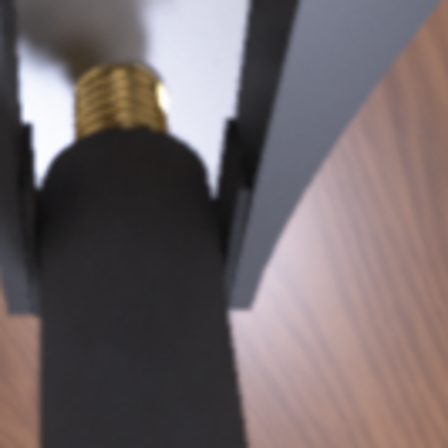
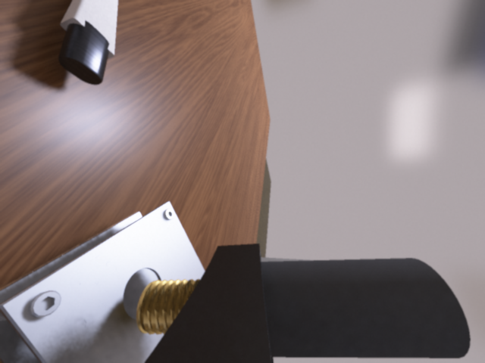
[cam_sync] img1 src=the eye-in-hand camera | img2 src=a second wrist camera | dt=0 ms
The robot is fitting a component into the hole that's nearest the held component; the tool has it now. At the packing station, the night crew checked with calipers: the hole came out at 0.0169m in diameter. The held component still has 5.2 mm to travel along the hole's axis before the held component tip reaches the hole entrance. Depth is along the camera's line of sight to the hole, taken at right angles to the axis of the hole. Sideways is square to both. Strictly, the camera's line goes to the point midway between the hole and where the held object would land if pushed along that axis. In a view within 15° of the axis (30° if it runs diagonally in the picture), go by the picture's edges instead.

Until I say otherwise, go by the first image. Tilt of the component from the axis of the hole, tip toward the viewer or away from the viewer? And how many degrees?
0.1 deg toward
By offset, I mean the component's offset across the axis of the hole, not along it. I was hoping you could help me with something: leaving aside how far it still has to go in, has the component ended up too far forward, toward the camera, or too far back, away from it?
forward
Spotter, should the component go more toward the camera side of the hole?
No
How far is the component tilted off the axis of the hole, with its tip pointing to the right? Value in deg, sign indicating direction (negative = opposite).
18.2
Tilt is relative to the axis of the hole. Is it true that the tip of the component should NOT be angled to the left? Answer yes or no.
no
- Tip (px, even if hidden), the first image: (118,99)
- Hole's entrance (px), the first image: (121,103)
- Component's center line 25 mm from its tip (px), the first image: (126,204)
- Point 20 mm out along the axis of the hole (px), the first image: (162,163)
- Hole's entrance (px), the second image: (144,292)
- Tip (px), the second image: (150,305)
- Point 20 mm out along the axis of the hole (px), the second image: (186,285)
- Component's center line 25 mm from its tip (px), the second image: (220,304)
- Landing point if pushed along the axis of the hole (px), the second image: (140,306)
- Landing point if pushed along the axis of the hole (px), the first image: (108,84)
